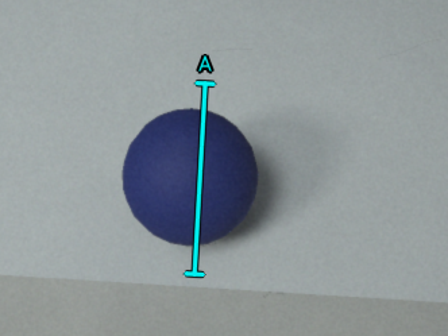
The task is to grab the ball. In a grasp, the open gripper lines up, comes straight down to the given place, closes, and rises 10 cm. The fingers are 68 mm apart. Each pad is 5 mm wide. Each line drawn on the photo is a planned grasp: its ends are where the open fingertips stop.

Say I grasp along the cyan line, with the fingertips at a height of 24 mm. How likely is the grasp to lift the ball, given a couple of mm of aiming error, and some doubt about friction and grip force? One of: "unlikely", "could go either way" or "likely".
likely
